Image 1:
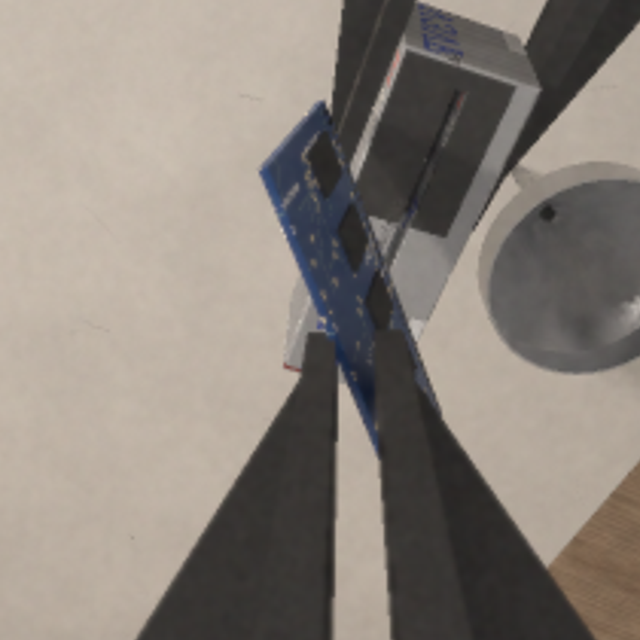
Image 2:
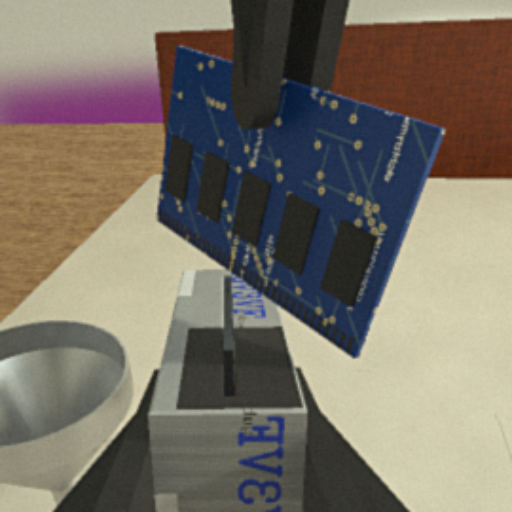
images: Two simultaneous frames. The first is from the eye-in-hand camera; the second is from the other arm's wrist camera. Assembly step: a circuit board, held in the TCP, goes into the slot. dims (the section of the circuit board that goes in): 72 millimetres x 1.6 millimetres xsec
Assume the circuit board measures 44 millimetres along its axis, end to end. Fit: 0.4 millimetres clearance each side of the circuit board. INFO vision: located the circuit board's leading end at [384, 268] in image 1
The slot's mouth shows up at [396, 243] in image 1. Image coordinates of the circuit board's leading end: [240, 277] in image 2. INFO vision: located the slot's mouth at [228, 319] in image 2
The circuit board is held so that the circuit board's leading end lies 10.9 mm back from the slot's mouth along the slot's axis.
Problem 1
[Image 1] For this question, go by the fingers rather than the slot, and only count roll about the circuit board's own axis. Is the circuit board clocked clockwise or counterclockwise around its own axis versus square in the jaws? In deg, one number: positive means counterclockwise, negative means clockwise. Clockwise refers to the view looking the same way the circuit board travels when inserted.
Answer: 19

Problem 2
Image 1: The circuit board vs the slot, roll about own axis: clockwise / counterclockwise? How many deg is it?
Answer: Counterclockwise, 40°

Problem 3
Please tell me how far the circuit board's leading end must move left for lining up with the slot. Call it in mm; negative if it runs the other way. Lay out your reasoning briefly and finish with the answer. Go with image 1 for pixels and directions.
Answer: Leading end at [384, 268], slot at [396, 243]
Gap along the axis ≈ 10.9 mm
Pushed straight in, it lands at [383, 239]
Its miss has a component of 12.9 px left
Scale that way ≈ 4.68 px/mm
Offset = 12.9 / 4.68 = 2.8 mm
=> -2.8

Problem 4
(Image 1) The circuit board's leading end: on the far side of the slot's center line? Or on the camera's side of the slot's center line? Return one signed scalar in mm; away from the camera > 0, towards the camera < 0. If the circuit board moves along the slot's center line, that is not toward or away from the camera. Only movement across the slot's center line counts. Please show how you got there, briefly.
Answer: Image 1: leading end at [384, 268], slot at [396, 243]
Image 2: leading end at [240, 277], slot at [228, 319]
Let g be the gap along the axis, d the offset away from image 1's camera, and s the offset to the right in image 1
s ≈ -2.8 mm
In image 1 it looks 4.9 mm out along the axis: 0.55 g + 0.83 d + 0.01 s = 4.9
In image 2 it looks 10.0 mm out along the axis: 0.92 g + 0.36 d - 0.14 s = 10.0
Solving: g = 11.0 mm, d = -1.3 mm
=> -1.3

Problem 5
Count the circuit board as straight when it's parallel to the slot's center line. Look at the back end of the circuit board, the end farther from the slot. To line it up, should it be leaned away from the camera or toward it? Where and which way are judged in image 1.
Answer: Away

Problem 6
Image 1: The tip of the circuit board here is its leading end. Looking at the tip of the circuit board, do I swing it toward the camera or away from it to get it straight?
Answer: Toward

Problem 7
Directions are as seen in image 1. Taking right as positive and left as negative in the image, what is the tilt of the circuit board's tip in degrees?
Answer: 7°

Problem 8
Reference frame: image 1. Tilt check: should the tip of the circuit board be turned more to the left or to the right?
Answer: left

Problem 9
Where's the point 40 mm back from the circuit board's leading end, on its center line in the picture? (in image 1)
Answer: [354, 368]

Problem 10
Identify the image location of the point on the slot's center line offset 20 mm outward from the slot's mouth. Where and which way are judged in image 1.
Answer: [399, 300]

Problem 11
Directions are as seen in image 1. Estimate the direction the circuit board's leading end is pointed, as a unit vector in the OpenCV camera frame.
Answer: [0.14, -0.40, 0.90]

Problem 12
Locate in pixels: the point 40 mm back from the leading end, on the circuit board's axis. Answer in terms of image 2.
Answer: [278, 100]

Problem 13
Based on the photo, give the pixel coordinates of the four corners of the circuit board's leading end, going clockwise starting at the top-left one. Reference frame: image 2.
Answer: [158, 222], [163, 222], [353, 353], [348, 355]

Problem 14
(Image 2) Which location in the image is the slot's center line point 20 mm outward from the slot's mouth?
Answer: [227, 240]

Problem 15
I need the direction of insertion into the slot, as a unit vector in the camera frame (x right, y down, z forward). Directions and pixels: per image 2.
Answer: [0.01, 0.92, 0.39]

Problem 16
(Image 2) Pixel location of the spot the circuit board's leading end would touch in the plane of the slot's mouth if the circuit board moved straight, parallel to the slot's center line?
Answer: [240, 319]
